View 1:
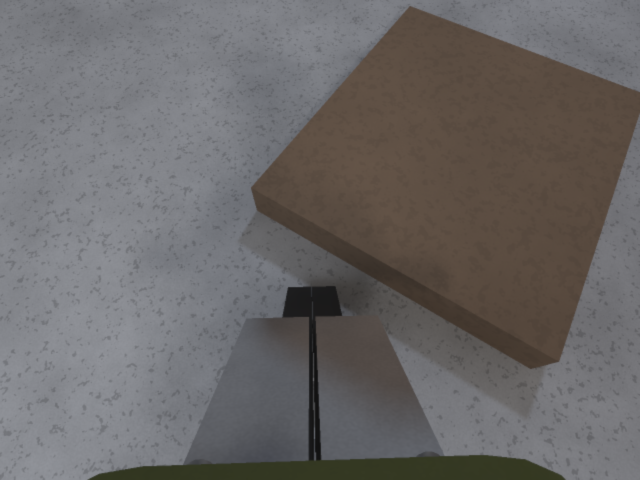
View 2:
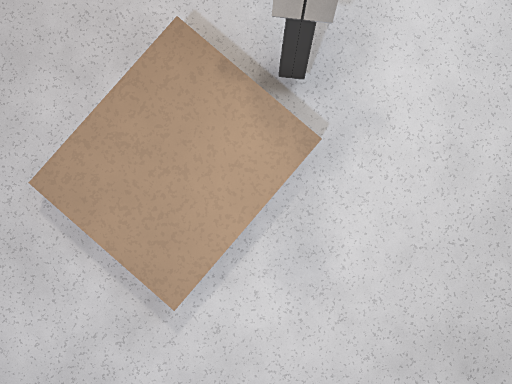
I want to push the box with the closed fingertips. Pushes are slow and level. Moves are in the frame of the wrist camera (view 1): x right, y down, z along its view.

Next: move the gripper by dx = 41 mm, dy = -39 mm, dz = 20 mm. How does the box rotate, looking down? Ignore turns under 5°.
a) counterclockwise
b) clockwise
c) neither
c
